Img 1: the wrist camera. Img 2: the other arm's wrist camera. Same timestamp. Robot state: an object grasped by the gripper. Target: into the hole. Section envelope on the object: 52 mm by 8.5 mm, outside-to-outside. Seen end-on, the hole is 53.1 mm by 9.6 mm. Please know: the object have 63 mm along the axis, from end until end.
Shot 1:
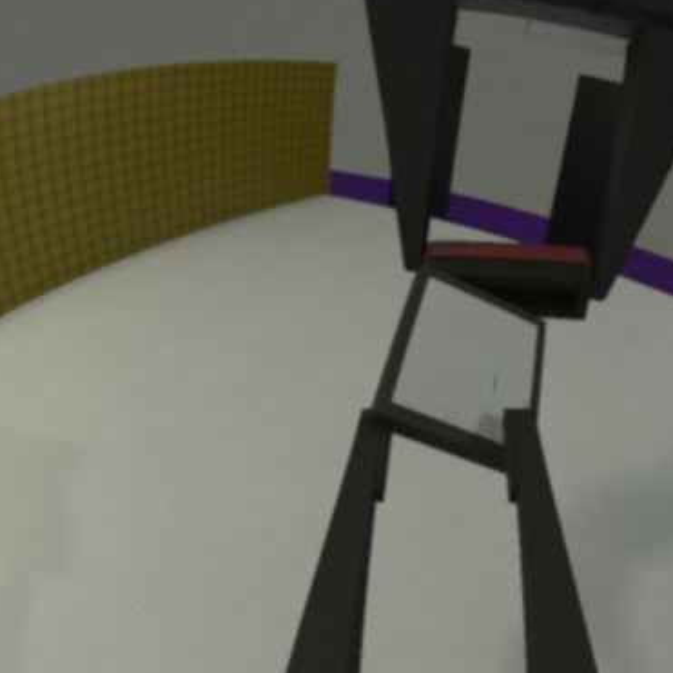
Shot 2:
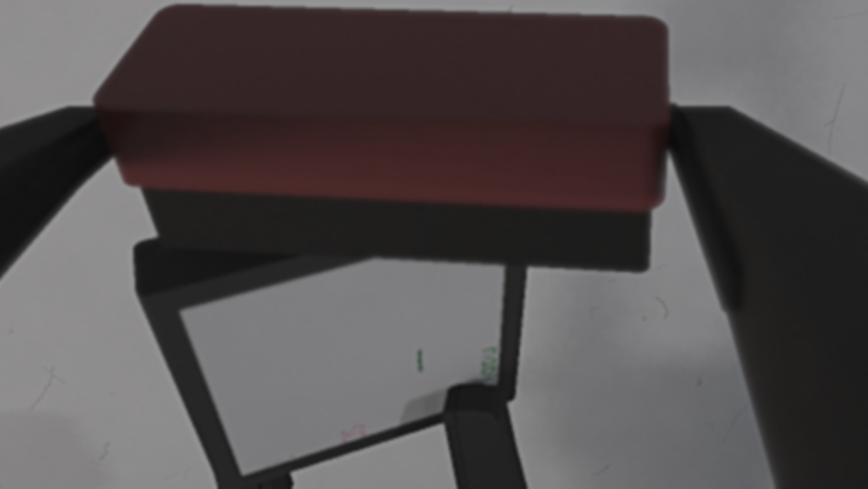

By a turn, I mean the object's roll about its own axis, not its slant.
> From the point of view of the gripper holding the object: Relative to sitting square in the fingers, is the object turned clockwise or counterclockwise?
Clockwise

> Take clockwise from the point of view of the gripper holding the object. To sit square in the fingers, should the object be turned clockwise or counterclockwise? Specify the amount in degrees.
25° counterclockwise

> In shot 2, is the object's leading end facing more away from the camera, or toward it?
Toward

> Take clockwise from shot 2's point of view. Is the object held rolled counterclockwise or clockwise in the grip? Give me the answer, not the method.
Counterclockwise

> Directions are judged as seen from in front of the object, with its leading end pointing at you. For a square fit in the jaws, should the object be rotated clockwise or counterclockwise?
Clockwise
